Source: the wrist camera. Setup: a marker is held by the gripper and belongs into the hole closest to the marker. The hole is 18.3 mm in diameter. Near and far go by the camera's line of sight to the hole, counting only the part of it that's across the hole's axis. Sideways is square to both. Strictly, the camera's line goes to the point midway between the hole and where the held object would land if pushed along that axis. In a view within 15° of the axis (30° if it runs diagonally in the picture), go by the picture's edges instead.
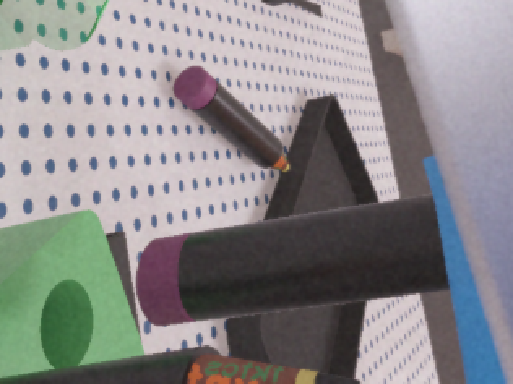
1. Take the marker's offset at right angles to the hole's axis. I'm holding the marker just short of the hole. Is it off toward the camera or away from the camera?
It's off away from the camera.
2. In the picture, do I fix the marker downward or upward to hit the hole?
Fix it downward in the picture.
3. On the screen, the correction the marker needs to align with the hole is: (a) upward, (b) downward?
(b) downward
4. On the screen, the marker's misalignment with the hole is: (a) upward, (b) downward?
(a) upward
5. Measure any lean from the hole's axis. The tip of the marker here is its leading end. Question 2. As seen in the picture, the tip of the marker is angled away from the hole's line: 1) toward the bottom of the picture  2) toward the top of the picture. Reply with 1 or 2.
2
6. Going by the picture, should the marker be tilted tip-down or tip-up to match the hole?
tip-down
